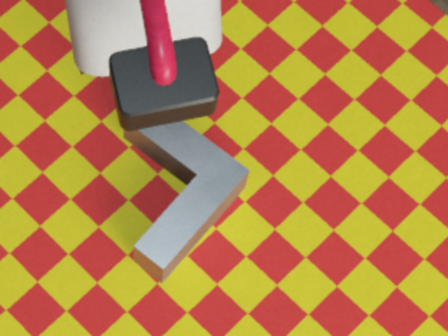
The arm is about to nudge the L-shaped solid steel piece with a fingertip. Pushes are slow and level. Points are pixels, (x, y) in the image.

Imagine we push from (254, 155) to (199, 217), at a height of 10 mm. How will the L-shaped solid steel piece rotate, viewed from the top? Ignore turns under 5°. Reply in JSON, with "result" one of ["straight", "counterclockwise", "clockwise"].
{"result": "clockwise"}
